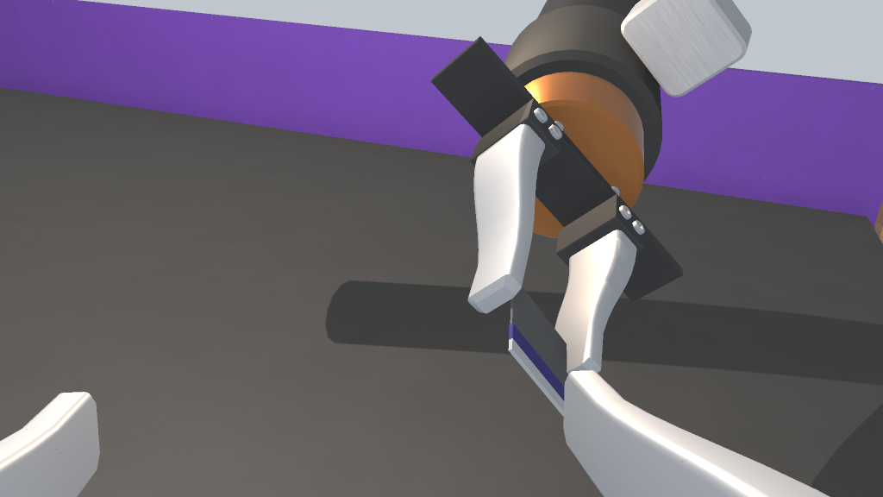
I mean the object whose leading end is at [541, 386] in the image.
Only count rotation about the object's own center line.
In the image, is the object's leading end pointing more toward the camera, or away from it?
toward

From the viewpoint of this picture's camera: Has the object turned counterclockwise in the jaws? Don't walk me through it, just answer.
no

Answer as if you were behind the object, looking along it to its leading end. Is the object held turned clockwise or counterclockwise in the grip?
counterclockwise

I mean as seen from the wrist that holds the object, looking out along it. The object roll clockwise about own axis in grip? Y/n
no
